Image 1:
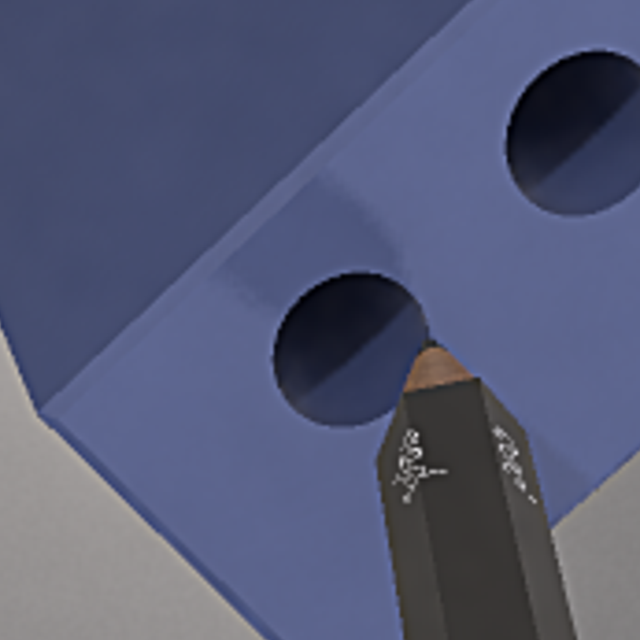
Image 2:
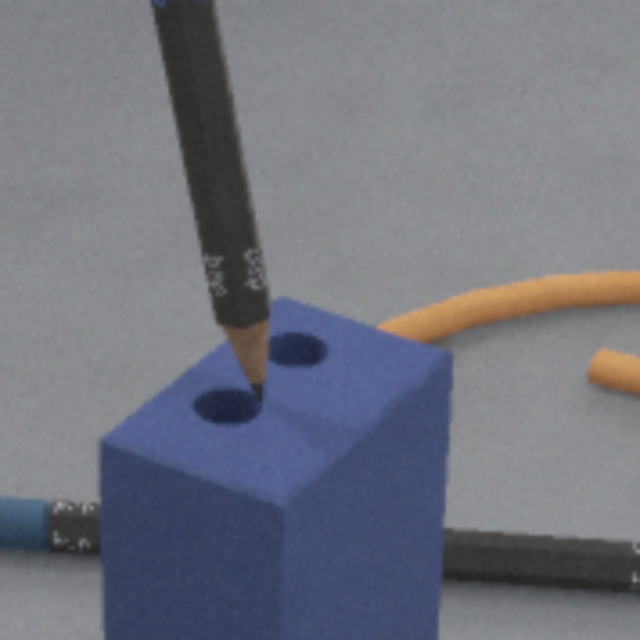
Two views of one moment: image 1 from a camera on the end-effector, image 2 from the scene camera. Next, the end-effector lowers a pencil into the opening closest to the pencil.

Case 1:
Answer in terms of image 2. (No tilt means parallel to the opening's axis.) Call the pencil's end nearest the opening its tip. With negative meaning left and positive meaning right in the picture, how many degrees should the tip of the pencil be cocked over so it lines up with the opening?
-10°
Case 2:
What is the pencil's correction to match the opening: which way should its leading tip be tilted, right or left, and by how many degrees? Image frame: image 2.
Left, 10 degrees
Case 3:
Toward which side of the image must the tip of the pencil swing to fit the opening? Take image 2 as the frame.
Left
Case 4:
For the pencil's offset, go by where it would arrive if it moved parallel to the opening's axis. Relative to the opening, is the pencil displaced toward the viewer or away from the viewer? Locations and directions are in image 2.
Away from the viewer
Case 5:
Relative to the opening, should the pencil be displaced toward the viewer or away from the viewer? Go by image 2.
Toward the viewer
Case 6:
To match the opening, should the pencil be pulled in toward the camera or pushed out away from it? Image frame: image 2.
Pulled in
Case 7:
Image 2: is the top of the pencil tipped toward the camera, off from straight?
yes
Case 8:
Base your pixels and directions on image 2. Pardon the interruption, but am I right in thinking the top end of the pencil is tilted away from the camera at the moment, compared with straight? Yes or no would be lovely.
No
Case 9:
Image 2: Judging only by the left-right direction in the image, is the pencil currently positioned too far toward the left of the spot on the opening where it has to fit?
No
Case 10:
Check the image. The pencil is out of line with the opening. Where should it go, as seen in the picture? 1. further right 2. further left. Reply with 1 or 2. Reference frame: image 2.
2
